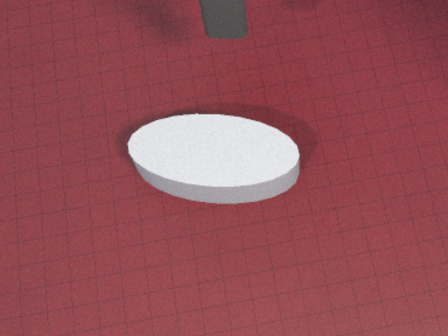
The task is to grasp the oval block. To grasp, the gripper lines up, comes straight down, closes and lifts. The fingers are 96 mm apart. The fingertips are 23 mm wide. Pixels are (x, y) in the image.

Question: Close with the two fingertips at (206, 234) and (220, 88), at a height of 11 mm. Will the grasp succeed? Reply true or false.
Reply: true
